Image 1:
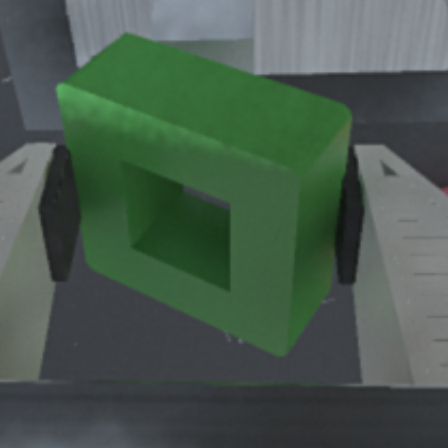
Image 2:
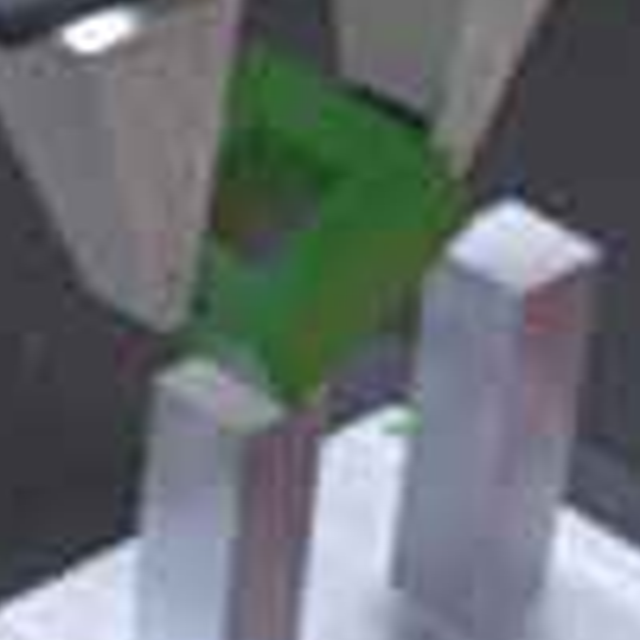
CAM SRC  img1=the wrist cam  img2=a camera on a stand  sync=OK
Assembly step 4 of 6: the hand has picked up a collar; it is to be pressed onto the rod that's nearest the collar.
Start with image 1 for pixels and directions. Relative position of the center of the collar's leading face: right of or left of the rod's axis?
right
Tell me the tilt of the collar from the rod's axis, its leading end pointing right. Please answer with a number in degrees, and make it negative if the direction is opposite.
30
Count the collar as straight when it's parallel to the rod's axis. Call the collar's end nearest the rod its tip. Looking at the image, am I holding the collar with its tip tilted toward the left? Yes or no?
No
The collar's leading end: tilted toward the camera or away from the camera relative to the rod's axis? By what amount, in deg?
toward, 1°
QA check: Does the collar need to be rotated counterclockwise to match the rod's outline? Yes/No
Yes
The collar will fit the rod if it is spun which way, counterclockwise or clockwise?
counterclockwise
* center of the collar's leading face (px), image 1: [230, 167]
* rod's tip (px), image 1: [203, 83]
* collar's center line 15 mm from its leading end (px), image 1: [177, 226]
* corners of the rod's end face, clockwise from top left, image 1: [148, 41], [253, 38], [254, 122], [158, 124]
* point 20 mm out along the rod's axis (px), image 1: [199, 160]
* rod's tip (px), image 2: [241, 384]
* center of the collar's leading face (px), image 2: [287, 256]
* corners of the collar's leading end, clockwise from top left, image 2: [283, 103], [481, 219], [292, 418], [100, 293]
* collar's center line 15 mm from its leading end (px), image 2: [255, 193]
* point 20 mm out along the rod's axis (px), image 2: [254, 263]
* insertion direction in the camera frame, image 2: [0.00, 0.82, 0.57]
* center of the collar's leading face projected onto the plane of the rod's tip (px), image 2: [274, 378]
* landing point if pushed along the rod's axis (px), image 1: [231, 90]
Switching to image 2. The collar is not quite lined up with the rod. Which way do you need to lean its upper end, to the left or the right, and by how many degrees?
To the right, 20°
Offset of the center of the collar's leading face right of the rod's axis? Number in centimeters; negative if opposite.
0.4
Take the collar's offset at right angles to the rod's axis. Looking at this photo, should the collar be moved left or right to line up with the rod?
It should be moved left.
